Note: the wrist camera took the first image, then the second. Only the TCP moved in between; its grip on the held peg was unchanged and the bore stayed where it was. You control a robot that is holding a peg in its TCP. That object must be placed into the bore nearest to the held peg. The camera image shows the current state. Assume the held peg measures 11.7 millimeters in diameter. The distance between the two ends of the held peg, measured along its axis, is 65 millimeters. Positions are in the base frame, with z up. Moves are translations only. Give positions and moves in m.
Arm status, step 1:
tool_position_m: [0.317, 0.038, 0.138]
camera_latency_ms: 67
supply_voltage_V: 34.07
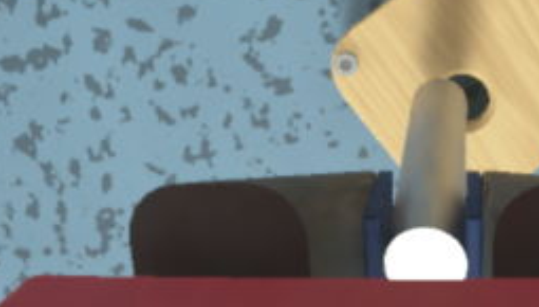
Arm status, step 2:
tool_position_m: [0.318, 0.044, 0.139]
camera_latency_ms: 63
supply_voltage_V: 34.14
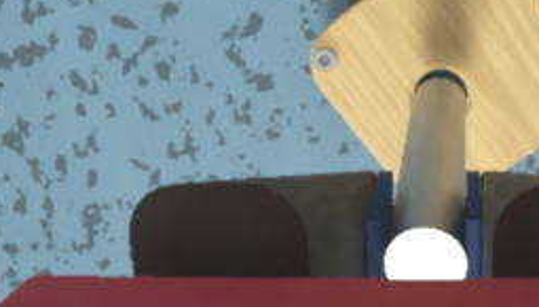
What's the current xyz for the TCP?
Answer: [0.318, 0.044, 0.139]
